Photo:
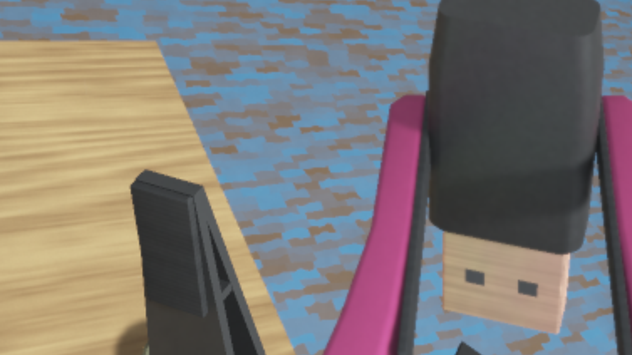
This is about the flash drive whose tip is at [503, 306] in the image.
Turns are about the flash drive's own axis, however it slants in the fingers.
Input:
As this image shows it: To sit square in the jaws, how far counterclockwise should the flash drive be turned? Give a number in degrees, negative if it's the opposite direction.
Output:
+12
